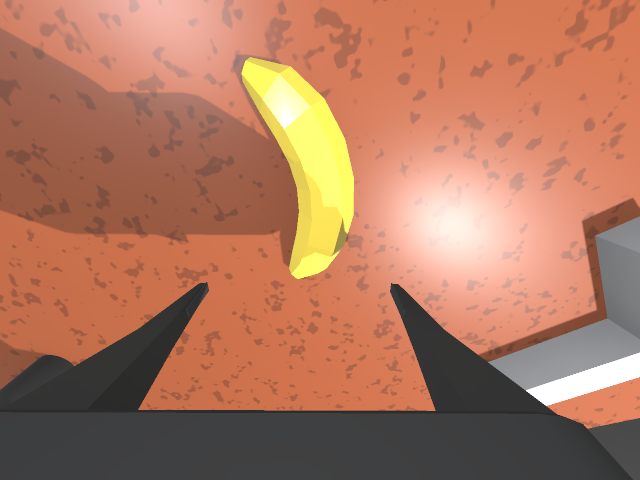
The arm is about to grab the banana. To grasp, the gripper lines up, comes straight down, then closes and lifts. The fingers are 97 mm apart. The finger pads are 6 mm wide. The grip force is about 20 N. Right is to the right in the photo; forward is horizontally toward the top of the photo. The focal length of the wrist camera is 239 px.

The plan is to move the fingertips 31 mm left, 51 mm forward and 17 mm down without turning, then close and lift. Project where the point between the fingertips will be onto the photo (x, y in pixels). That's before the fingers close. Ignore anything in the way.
[238, 183]

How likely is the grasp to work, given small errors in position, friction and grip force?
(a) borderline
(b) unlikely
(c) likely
b
